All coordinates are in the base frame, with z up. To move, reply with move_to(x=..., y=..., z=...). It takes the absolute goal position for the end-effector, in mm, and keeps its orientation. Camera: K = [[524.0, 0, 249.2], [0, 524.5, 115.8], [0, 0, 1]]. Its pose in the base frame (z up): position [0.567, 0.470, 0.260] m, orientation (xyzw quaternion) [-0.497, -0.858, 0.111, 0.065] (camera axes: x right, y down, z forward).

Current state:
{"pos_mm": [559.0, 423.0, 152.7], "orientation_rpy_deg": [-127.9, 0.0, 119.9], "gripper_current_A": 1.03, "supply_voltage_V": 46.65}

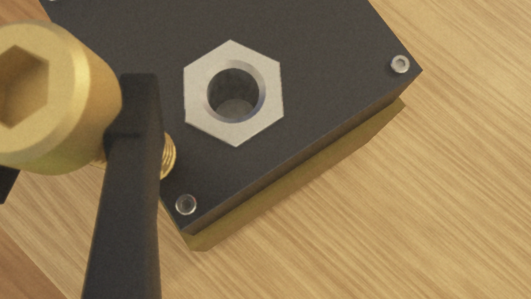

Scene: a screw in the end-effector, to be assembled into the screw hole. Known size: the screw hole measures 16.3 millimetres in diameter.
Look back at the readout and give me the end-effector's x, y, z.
[559.0, 423.0, 152.7]
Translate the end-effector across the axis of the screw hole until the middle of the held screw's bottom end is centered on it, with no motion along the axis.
move_to(x=529.2, y=432.1, z=152.7)
